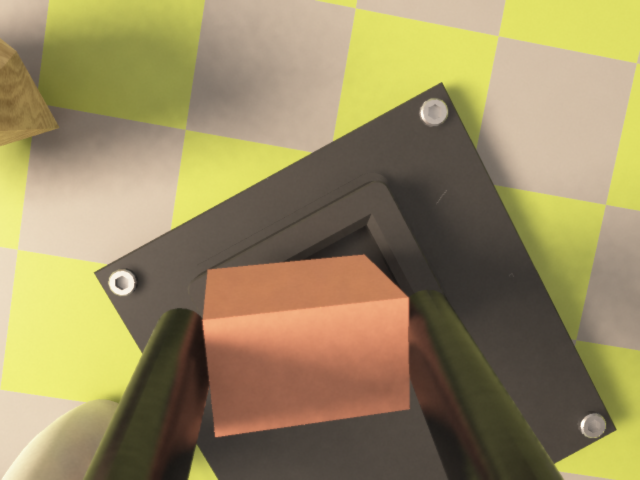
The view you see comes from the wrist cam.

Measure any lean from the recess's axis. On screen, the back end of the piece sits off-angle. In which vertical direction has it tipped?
Down
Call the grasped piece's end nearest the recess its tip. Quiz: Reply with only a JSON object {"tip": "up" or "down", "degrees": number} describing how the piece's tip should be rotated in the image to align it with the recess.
{"tip": "down", "degrees": 7}
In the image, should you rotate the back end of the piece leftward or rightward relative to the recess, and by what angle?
Leftward, 7°
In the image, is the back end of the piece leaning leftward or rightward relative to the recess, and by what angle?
Rightward, 7°
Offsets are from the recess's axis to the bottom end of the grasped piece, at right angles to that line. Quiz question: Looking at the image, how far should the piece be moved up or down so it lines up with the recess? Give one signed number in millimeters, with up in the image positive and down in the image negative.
-1.3 mm
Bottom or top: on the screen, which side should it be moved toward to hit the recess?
bottom
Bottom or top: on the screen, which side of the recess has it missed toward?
top
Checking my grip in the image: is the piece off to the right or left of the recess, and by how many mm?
Left, 7.2 mm
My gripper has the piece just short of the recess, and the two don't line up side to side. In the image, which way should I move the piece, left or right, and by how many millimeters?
Right, 7.2 mm
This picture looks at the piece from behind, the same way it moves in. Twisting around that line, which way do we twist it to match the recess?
Counterclockwise.
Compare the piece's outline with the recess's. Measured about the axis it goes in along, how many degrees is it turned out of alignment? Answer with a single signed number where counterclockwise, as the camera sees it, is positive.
-25 degrees
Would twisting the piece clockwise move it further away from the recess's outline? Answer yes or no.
Yes
